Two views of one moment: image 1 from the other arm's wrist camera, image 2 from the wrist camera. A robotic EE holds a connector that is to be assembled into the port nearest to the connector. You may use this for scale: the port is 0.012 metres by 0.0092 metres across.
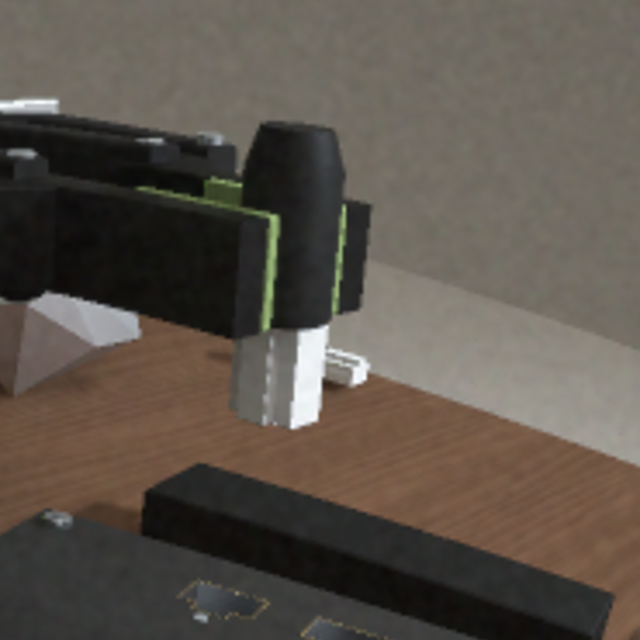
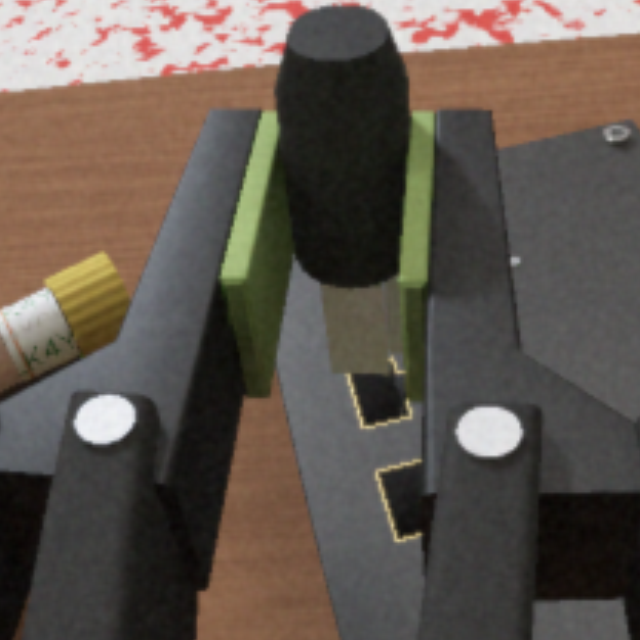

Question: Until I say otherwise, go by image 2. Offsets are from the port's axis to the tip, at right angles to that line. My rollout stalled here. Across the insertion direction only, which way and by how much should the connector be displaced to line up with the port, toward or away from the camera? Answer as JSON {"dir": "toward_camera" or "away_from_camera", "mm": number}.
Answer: {"dir": "toward_camera", "mm": 3}

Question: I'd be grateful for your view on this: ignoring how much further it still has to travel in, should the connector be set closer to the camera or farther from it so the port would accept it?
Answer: closer

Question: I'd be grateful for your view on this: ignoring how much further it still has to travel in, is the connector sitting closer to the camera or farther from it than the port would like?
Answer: farther

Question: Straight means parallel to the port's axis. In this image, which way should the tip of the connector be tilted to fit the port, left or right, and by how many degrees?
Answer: Right, 3 degrees

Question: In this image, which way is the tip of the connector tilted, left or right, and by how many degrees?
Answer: Left, 3 degrees

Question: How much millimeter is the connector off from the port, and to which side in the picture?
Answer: 2 mm to the left

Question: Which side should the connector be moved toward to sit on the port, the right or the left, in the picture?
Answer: right

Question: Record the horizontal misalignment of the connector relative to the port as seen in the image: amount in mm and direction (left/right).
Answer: 2 mm left

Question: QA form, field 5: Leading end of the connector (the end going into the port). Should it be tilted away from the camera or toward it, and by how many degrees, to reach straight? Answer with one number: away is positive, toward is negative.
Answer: -2°

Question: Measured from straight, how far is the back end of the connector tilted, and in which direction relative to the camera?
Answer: 2°, toward the camera

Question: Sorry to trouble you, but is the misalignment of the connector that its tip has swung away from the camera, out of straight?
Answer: Yes

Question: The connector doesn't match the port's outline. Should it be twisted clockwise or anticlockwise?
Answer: anticlockwise

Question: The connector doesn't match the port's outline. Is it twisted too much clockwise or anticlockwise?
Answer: clockwise
